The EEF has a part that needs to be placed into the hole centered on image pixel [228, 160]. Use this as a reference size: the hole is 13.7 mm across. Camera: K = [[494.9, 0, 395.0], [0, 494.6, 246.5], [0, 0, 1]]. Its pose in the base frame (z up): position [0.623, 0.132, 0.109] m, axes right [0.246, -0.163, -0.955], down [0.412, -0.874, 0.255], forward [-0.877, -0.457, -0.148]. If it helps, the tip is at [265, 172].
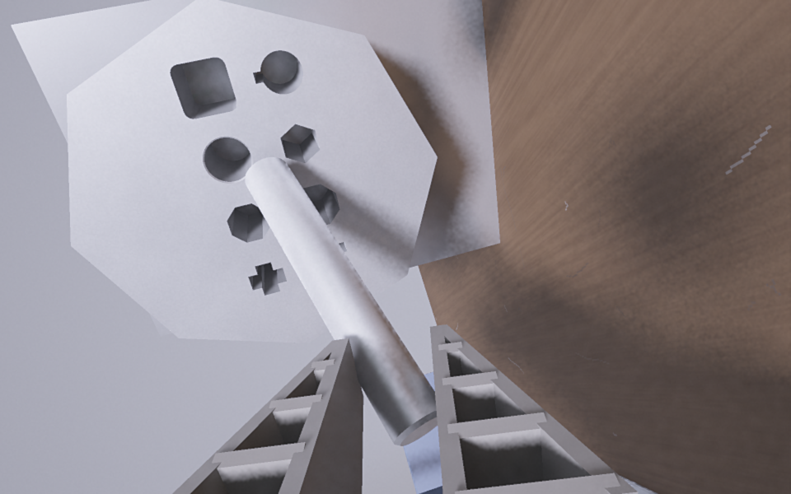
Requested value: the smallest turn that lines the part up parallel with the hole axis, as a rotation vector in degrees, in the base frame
[0, -15, 29]
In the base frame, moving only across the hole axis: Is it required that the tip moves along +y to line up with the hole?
yes
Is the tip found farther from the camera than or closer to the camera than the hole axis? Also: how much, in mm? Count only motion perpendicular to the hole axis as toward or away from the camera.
farther, 1 mm
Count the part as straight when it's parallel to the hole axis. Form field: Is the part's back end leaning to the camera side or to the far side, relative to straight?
The back end leans 24° to the far side.
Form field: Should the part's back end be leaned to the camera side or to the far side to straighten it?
The back end should be leaned 24° to the camera side.
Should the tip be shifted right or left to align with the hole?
left
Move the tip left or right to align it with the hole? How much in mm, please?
left, 11 mm
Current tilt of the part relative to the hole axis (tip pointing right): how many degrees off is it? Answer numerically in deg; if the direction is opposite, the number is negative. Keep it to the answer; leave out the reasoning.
-23
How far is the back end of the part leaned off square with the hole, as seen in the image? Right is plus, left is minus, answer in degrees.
23°
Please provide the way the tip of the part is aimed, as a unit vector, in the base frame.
[-0.84, 0.49, 0.24]
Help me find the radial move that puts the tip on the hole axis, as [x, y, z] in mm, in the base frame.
[0.0, 4.6, 9.9]
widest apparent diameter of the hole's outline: 48 px
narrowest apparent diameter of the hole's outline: 44 px
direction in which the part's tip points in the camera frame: [-0.52, -0.71, 0.48]
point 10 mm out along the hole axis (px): [226, 169]
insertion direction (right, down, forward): [-0.25, -0.41, 0.88]
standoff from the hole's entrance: 6 mm
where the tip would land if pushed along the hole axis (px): [265, 167]
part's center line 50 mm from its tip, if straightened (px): [269, 240]
